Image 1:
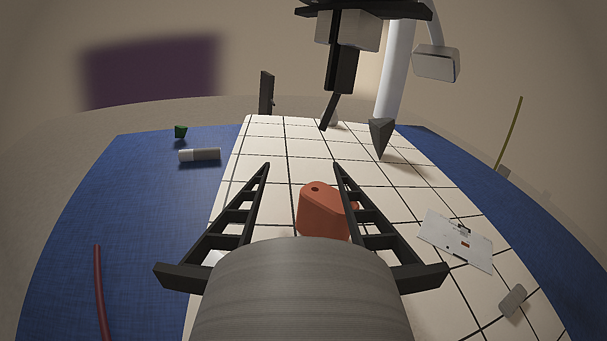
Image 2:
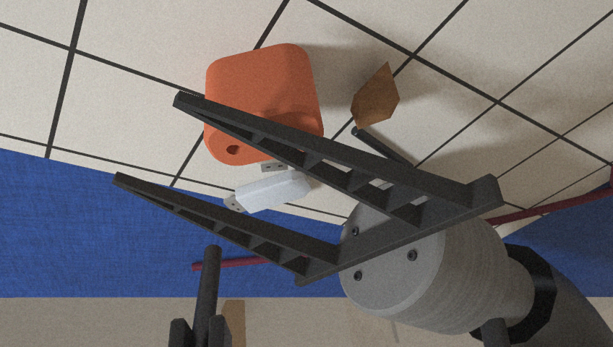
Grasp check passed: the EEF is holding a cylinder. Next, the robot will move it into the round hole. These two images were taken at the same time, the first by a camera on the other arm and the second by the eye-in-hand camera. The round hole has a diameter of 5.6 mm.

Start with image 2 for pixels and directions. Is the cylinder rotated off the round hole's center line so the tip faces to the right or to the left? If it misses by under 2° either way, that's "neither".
right

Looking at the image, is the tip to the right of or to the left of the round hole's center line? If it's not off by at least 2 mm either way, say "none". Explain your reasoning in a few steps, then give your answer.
Tip at (213, 250), round hole at (234, 149)
Gap along the axis ≈ 42.2 mm
Pushed straight in, it lands at (214, 145)
Its miss has a component of 19.1 px to the left
Scale that way ≈ 2.76 px/mm
Offset = 19.1 / 2.76 = 6.9 mm
Final answer: left

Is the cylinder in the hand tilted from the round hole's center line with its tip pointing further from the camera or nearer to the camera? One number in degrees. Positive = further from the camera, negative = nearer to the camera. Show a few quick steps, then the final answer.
If it were straight, the cylinder would be seen about 63° from end-on
It's seen about 43° from end-on
Its rear end leans 63 - 43 = 20° nearer to the camera, so its tip points further from the camera
Final answer: +20

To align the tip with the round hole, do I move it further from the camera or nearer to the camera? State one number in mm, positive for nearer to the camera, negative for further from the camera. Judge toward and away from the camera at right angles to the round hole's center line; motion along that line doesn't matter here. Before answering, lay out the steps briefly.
Image 2: tip at (213, 250), round hole at (234, 149)
Image 1: tip at (321, 130), round hole at (315, 189)
Let g be the gap along the axis, d the offset away from image 2's camera, and s the offset to the right in image 2
s ≈ -6.9 mm
In image 2 it looks 30.4 mm out along the axis: 0.76 g + 0.65 d + 0.02 s = 30.4
In image 1 it looks 38.6 mm out along the axis: 0.82 g - 0.36 d - 0.44 s = 38.6
Solving: g = 42.3 mm, d = -2.5 mm
Final answer: -2.5
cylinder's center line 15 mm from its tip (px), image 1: (330, 109)
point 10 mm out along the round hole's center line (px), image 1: (317, 177)
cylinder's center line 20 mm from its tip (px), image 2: (206, 302)
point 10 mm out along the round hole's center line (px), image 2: (234, 171)
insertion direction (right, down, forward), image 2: [-0.12, -0.80, 0.59]
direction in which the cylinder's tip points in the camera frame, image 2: [-0.10, -0.53, 0.84]
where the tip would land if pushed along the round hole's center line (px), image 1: (312, 183)

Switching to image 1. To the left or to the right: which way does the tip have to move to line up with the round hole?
right

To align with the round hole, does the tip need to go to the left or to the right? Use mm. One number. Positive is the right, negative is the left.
+2.4
